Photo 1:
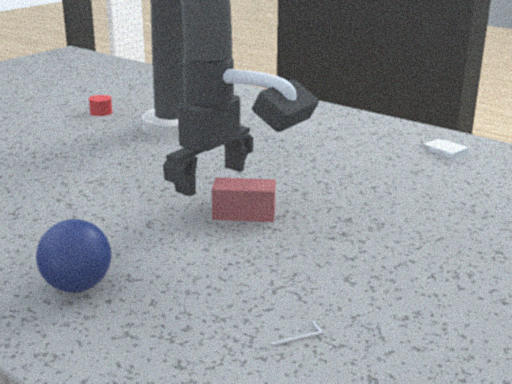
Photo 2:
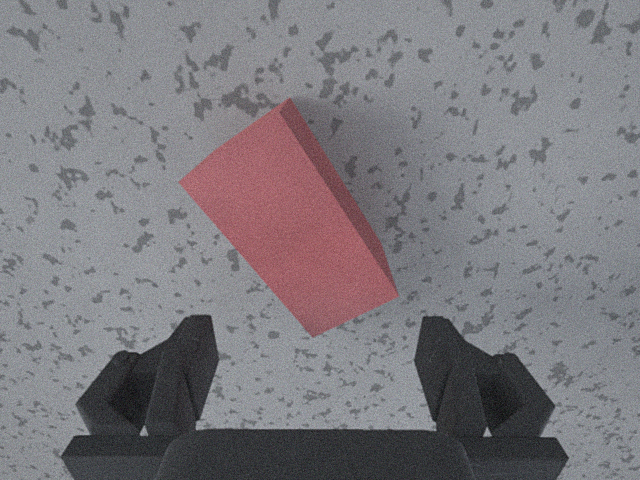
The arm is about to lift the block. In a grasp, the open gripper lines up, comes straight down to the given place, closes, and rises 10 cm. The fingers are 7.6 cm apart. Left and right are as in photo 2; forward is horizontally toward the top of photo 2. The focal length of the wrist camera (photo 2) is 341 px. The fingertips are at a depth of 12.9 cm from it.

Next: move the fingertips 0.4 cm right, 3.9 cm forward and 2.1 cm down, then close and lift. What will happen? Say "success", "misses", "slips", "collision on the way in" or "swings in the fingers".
success

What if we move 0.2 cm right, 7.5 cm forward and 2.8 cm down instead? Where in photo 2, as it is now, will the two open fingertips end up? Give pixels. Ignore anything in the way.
(212, 117) and (432, 119)

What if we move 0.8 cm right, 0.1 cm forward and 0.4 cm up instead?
(235, 343) and (443, 345)

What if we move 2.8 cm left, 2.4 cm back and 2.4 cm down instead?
(177, 339) and (338, 340)

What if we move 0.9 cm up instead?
(208, 357) and (424, 358)

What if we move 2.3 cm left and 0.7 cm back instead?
(159, 351) and (356, 352)

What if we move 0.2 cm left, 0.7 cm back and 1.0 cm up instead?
(205, 372) and (416, 373)
